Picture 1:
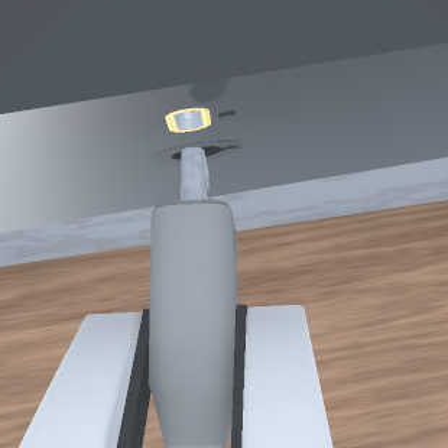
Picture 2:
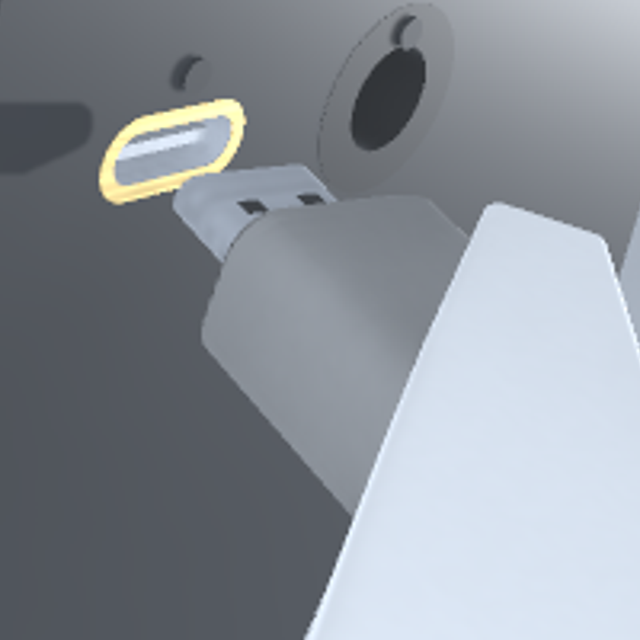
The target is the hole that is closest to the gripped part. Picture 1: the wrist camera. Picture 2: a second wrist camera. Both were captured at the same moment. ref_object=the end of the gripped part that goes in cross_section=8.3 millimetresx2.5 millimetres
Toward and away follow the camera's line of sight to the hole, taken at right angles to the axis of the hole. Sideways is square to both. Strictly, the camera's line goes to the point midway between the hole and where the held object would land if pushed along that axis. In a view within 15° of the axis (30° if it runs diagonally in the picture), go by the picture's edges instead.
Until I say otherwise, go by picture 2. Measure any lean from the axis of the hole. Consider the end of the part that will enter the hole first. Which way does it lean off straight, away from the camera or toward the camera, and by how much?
Away from the camera, 8°
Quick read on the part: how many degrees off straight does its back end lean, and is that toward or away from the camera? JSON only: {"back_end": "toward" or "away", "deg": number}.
{"back_end": "toward", "deg": 8}
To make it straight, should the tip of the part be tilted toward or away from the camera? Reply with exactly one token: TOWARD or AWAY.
TOWARD
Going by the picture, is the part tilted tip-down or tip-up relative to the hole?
tip-up
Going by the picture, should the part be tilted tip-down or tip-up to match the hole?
tip-down
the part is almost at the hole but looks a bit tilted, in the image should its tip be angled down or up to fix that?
its tip should be angled down.
